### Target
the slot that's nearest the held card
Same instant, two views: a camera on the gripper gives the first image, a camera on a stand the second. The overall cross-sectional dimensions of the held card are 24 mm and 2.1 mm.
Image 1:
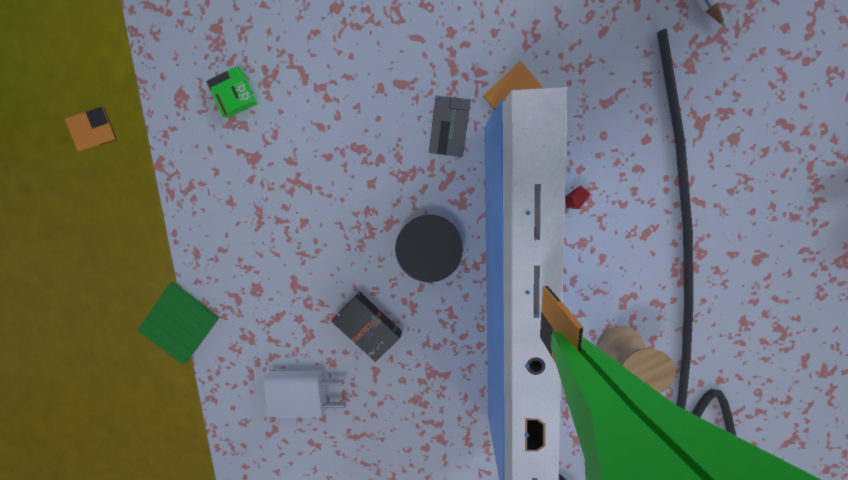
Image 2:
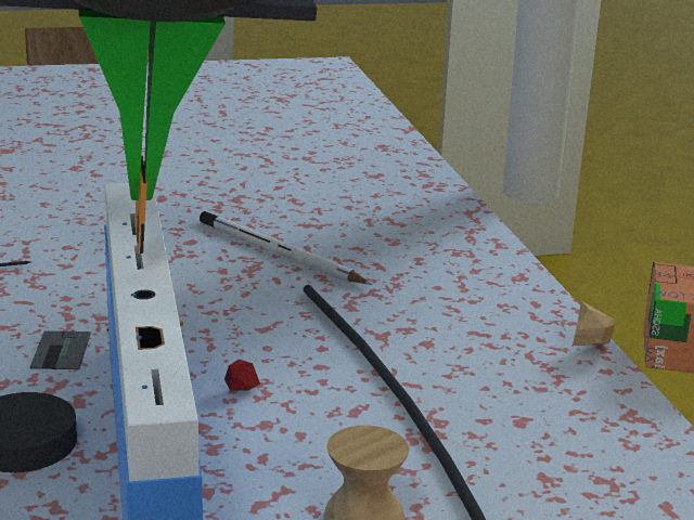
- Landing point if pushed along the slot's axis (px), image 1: (536, 303)

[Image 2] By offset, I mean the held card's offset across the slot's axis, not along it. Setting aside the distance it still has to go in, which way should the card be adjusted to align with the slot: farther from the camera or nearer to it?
Farther

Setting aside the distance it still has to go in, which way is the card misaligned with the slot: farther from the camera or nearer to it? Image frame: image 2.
Nearer
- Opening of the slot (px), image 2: (138, 257)

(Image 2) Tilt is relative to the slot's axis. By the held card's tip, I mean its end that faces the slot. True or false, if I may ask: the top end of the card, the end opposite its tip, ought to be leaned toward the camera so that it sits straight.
False
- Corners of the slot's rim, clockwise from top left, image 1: (533, 265), (539, 265), (539, 317), (533, 317)
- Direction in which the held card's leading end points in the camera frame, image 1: [0.00, -0.29, 0.96]
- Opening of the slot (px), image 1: (536, 292)
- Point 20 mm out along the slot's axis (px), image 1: (550, 307)
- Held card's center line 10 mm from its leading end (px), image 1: (552, 324)
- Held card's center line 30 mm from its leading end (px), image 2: (142, 173)
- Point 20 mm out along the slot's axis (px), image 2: (137, 212)
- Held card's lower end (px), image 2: (139, 238)
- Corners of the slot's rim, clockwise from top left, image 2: (134, 245), (140, 245), (143, 269), (137, 269)

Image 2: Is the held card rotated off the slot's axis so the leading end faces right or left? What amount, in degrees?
Left, 4 degrees

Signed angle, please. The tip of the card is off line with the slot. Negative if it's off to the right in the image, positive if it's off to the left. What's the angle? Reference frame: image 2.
4°
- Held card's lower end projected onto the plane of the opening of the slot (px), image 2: (139, 262)
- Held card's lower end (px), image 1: (543, 311)
